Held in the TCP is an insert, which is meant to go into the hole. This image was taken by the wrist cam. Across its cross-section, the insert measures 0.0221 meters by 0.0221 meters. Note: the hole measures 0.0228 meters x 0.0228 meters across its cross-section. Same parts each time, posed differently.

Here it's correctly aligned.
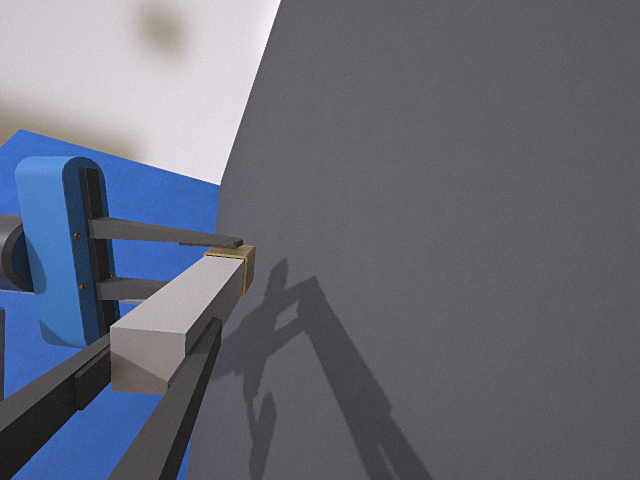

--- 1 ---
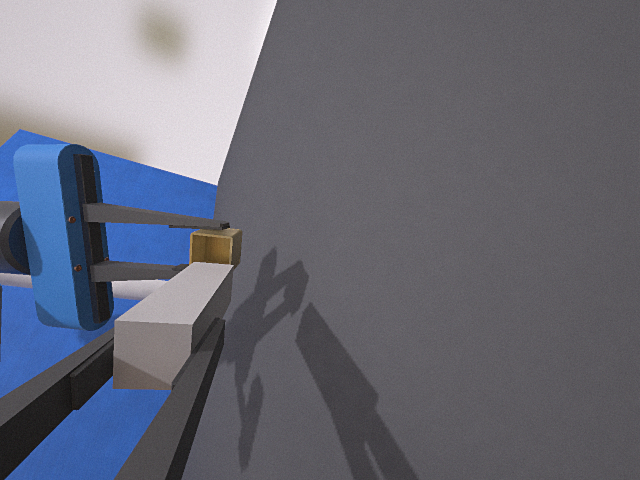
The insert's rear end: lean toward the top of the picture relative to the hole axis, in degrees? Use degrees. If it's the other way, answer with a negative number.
+3

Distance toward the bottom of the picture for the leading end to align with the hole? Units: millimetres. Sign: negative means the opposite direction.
-13
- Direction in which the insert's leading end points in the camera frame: [-0.13, -0.14, 0.98]

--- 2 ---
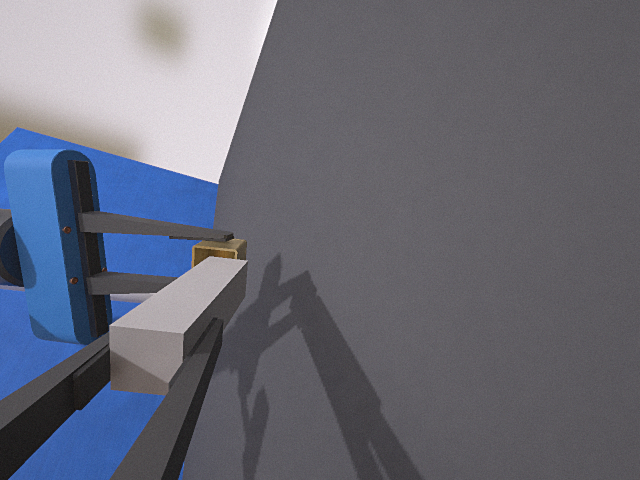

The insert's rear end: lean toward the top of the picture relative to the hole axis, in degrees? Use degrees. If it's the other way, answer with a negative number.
0

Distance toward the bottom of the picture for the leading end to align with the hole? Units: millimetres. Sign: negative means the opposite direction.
-5
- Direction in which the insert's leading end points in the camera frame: [0.00, -0.20, 0.98]

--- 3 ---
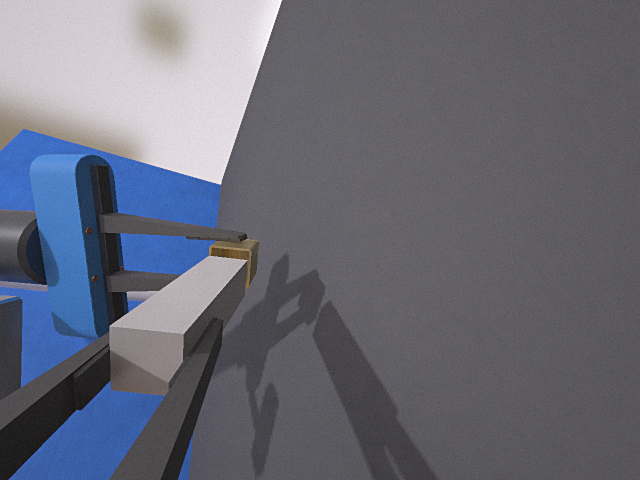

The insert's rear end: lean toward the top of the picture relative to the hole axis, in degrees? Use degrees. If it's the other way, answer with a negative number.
0

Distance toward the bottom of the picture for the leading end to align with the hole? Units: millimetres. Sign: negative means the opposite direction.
-2
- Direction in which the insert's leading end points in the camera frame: [-0.01, -0.20, 0.98]

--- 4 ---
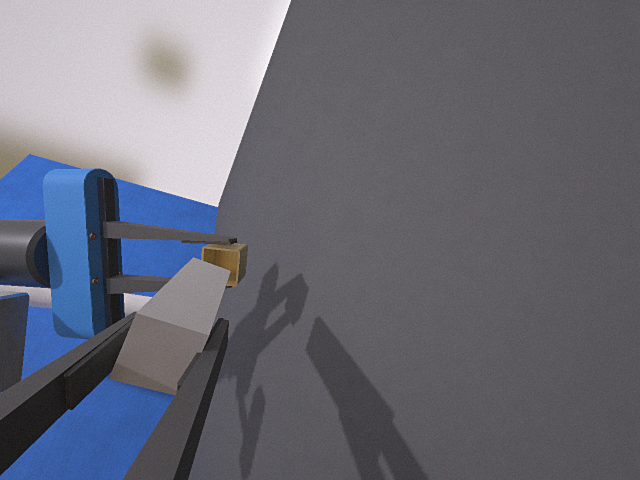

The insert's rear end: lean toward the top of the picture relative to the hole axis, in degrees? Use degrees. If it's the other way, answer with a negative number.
-1

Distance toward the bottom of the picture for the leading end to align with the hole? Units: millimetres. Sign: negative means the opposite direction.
-2
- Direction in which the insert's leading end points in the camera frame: [-0.21, -0.14, 0.97]
